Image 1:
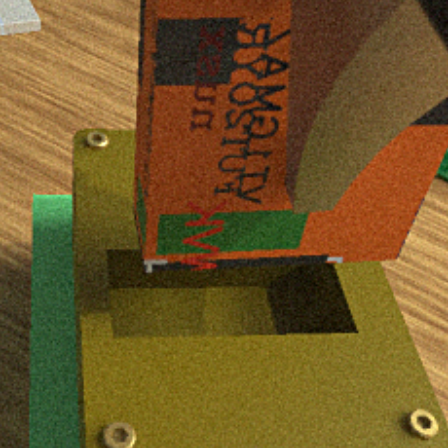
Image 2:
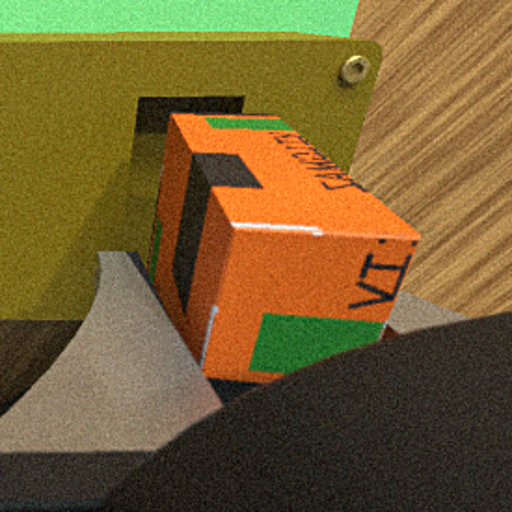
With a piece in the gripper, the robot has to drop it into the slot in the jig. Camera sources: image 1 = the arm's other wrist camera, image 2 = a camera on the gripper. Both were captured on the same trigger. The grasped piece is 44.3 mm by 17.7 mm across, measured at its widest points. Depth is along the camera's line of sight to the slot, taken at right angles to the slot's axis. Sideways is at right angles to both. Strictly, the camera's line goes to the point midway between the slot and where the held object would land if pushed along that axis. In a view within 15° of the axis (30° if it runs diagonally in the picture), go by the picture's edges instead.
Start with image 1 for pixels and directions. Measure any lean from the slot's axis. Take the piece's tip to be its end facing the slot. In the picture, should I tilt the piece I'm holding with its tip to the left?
Yes
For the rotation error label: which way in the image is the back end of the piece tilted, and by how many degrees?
Left, 6.5°
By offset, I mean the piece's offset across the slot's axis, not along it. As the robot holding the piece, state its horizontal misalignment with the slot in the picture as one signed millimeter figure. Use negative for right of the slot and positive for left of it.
-1.7 mm
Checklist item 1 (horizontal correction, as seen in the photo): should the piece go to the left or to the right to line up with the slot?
Left
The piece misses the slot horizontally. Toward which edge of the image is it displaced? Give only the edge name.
right
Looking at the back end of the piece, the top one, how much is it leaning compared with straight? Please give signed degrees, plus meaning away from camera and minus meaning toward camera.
+6.8°
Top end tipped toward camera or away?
away
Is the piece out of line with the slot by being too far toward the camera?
No
